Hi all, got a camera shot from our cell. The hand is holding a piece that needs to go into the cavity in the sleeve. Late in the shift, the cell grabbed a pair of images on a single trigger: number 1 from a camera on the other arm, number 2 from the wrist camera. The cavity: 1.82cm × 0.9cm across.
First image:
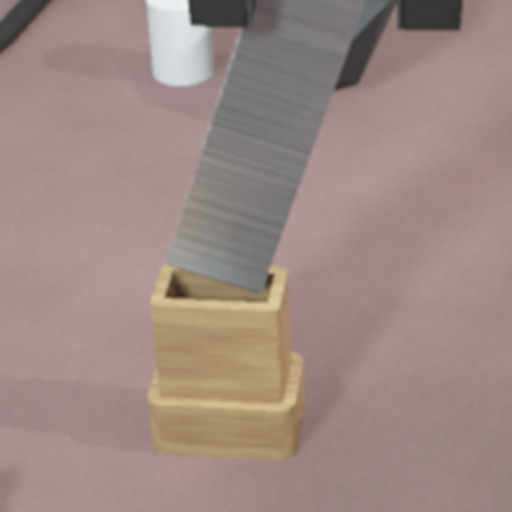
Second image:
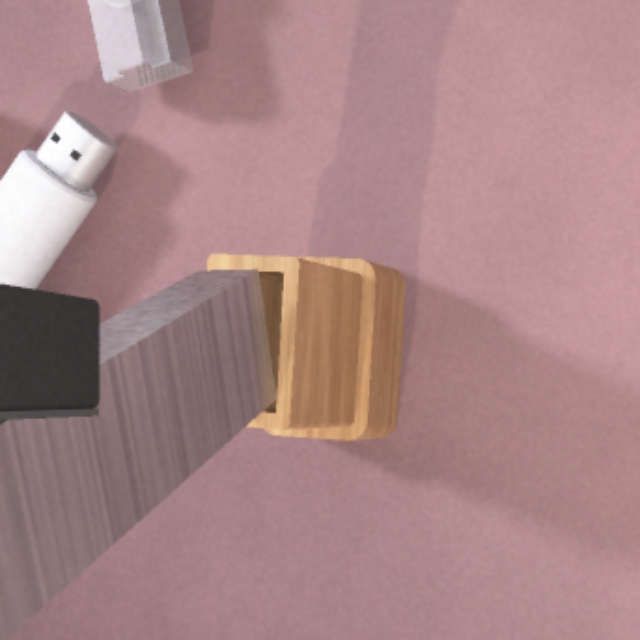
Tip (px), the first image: (215, 269)
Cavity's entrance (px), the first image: (219, 286)
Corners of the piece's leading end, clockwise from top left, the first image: (173, 247), (260, 273), (257, 293), (168, 265)
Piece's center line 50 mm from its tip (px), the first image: (302, 14)
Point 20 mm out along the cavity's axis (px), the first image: (212, 188)
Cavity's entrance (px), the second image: (248, 341)
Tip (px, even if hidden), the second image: (239, 334)
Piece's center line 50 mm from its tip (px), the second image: (19, 489)
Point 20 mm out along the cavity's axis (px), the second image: (161, 332)
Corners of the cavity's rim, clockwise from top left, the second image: (221, 269), (284, 272), (276, 413), (213, 409)
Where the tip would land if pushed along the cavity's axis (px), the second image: (251, 335)
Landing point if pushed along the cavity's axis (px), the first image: (216, 284)
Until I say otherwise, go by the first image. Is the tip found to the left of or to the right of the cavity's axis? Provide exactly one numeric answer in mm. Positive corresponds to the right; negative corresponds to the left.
-0.6
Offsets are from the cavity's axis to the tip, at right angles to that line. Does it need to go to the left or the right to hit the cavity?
right
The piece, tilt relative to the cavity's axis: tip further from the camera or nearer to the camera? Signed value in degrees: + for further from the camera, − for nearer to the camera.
-2
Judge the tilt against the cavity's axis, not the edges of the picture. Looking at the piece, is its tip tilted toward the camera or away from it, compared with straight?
toward
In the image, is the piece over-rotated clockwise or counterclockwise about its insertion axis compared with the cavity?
counterclockwise
